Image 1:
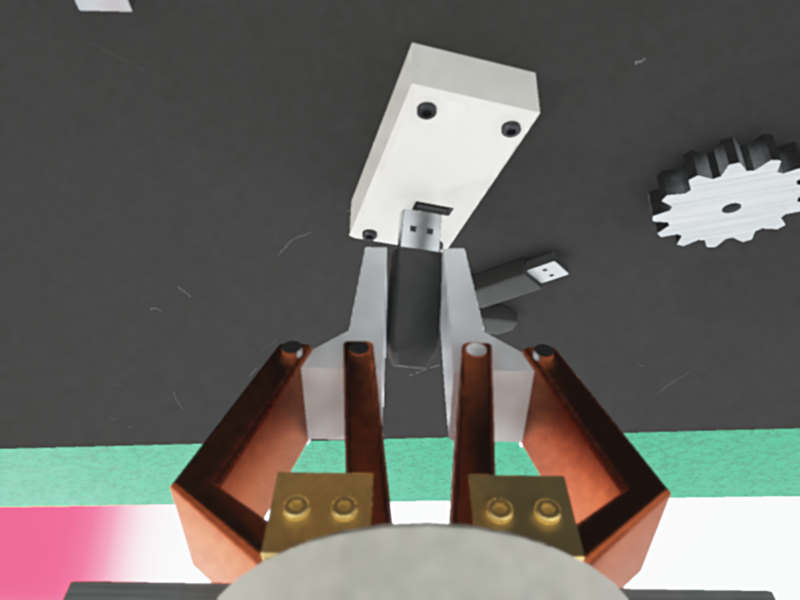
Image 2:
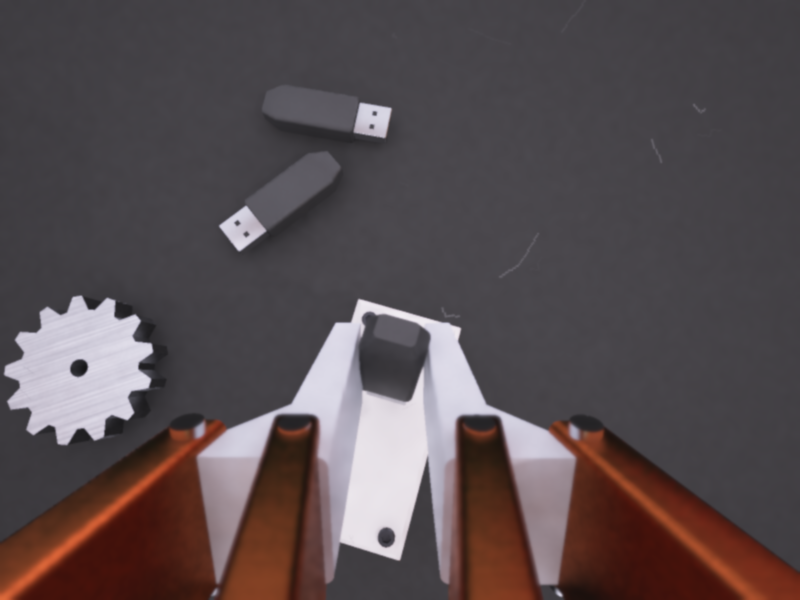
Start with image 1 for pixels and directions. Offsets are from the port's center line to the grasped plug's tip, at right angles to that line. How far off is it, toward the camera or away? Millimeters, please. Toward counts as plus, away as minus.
+2.2 mm
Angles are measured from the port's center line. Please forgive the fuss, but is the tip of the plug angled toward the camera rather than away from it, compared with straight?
Yes
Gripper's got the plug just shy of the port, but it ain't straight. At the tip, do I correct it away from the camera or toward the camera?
Away
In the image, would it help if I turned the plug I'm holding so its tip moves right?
No
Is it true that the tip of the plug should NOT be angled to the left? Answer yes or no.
no
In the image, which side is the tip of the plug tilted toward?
Right
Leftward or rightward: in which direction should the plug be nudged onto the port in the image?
Rightward
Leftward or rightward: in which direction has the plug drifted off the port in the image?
Leftward
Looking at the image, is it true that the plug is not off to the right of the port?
Yes
